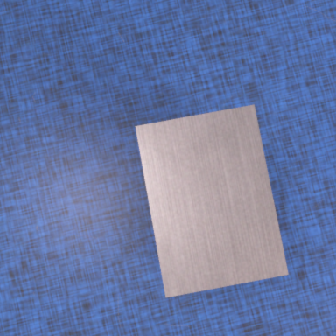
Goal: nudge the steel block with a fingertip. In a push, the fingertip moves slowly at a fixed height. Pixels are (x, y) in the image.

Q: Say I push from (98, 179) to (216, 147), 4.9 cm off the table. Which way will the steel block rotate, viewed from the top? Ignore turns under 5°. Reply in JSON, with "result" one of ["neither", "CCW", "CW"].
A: {"result": "CW"}
